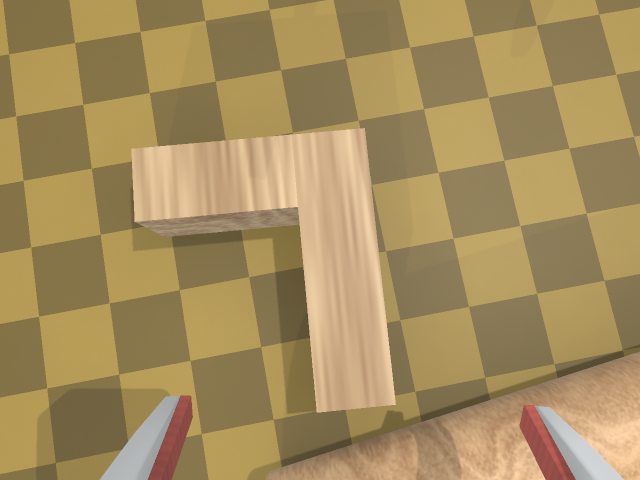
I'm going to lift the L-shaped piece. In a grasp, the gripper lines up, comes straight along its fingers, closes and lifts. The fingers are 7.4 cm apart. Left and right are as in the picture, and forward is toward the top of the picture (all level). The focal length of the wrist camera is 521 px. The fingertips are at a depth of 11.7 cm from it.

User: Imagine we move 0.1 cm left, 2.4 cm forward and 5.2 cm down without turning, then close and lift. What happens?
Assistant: It's held firmly, and lifts cleanly.

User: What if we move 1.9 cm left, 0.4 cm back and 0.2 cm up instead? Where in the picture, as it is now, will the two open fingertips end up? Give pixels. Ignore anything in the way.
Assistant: (103, 423) and (438, 433)

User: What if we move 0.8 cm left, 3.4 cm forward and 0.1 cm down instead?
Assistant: (162, 256) and (474, 265)

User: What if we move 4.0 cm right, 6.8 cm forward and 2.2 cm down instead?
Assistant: (358, 144) and (616, 152)

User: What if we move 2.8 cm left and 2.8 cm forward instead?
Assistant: (75, 279) and (393, 288)

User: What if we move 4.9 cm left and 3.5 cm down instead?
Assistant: (50, 384) and (305, 391)

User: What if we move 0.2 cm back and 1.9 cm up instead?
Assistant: (168, 437) and (561, 447)
